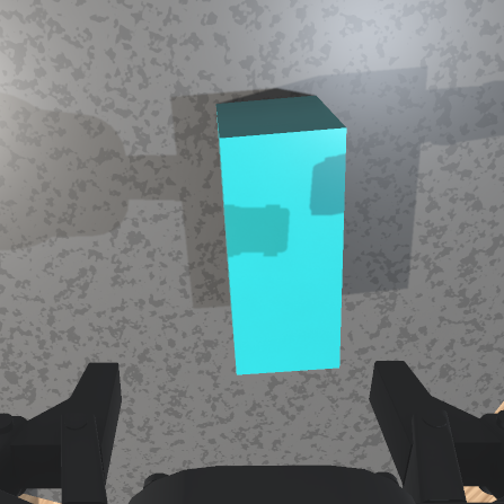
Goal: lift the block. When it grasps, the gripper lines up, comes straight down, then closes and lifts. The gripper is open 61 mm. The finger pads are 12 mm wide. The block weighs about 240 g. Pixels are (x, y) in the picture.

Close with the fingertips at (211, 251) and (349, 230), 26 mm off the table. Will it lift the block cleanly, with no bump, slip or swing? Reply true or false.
true
